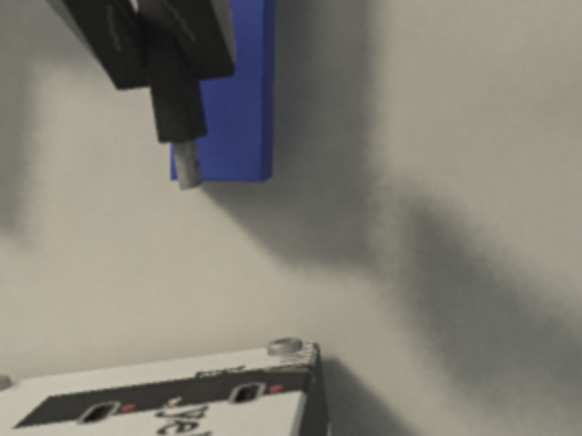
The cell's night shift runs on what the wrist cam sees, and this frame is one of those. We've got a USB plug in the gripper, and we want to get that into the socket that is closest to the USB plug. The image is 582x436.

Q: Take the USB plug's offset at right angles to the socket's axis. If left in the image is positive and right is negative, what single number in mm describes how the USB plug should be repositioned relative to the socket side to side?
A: -4 mm
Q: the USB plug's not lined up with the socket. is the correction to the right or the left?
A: to the right
